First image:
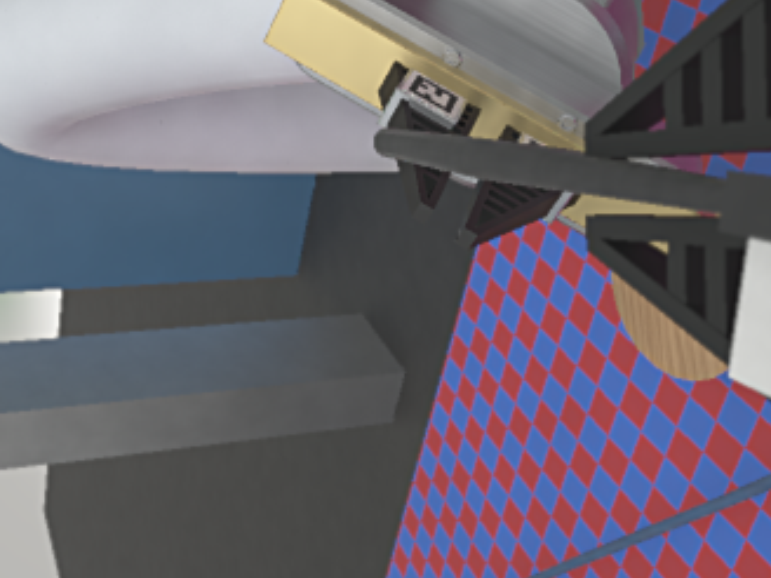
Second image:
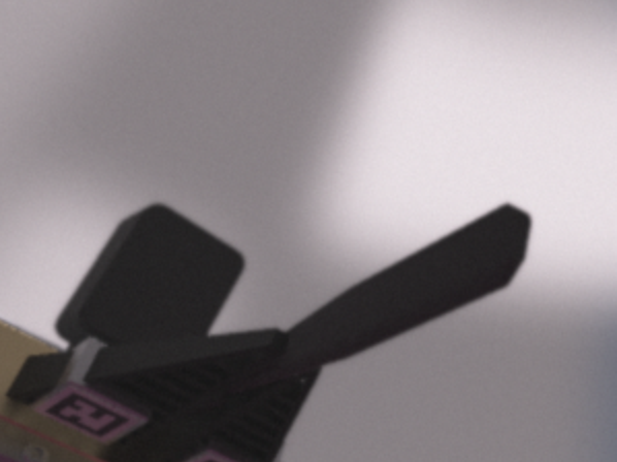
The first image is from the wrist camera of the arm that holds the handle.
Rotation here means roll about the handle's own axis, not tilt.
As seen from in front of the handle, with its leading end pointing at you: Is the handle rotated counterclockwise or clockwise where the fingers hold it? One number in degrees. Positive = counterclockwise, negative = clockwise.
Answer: 7

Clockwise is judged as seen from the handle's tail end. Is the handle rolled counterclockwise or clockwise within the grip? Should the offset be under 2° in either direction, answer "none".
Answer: clockwise

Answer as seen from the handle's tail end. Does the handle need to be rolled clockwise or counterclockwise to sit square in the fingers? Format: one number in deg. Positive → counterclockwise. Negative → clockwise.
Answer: 7

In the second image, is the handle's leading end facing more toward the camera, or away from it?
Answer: toward

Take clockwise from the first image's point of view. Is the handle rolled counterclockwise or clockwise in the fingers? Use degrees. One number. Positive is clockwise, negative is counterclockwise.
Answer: 7
